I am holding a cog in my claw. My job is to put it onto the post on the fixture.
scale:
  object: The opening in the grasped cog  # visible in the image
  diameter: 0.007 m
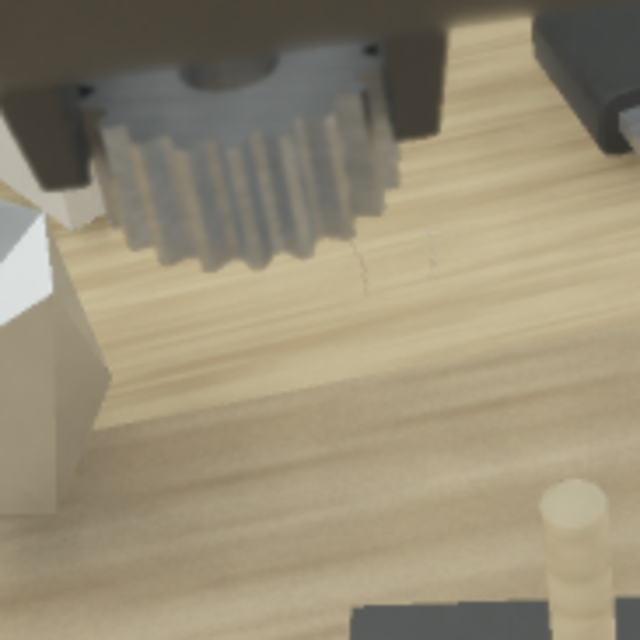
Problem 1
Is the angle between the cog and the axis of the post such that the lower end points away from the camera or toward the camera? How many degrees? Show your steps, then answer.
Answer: If it were straight, the cog would be seen about 53° from end-on
It's seen about 58° from end-on
Its upper end leans 58 - 53 = 5° away from the camera, so its lower end points toward the camera
So: Toward, 5 deg
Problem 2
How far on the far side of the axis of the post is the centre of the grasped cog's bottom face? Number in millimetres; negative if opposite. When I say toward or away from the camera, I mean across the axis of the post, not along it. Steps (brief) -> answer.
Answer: Lower end at (254,184), post at (572,494)
Gap along the axis ≈ 31.6 mm
Pushed straight on, it lands at (319,501)
Its miss has a component of 27.7 px away from the camera
Scale that way ≈ 8.69 px/mm
Offset = 27.7 / 8.69 = 3.2 mm
So: 3.2
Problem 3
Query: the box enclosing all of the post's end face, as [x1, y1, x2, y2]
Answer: [552, 479, 592, 508]
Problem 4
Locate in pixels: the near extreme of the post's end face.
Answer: (575,508)
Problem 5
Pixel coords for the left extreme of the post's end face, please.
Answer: (552,496)
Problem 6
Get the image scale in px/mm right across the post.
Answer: 12.3
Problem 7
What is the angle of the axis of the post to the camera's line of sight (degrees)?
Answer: 45 deg
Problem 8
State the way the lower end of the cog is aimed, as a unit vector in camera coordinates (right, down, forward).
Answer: [0.09, 0.67, 0.74]
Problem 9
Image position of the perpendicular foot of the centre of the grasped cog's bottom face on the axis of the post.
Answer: (545,173)
